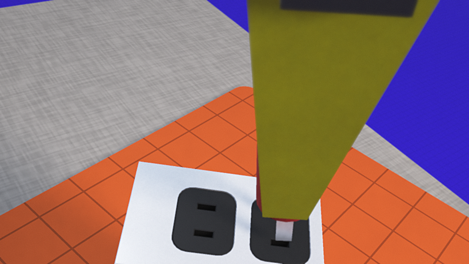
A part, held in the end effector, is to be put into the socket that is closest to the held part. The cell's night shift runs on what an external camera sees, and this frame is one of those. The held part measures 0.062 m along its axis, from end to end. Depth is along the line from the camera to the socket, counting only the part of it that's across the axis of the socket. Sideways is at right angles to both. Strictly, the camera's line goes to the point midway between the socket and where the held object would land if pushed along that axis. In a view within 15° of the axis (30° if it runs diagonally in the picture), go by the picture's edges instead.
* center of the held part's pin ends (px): (283, 226)
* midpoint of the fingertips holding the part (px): (284, 181)
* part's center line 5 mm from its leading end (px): (283, 218)
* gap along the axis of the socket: 5 mm
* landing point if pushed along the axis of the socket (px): (280, 233)
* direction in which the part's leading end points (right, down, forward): [0.01, 0.72, 0.70]

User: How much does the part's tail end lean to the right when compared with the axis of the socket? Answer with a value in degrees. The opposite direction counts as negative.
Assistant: -9.7
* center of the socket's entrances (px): (280, 229)

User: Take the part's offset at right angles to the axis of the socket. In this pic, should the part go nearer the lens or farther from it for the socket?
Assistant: Farther

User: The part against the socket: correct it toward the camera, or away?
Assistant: away
